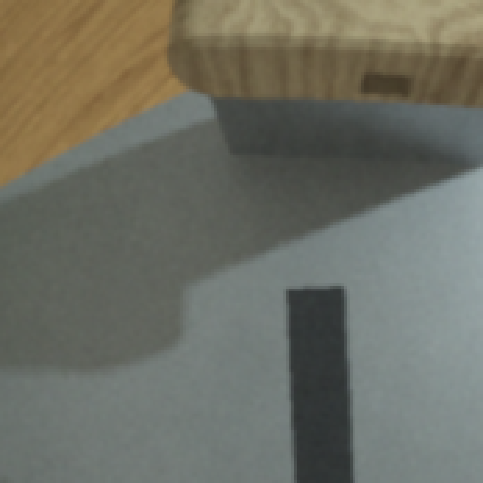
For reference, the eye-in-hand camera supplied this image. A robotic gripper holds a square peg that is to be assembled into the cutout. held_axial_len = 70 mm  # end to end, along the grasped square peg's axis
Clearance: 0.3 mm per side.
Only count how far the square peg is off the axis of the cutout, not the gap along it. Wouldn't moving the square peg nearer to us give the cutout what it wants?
No
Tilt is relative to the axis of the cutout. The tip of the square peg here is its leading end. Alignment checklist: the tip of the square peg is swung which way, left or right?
left
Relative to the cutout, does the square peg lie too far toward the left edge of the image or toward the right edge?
It lies too far toward the left edge.
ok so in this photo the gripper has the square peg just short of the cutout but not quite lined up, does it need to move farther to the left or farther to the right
farther to the right
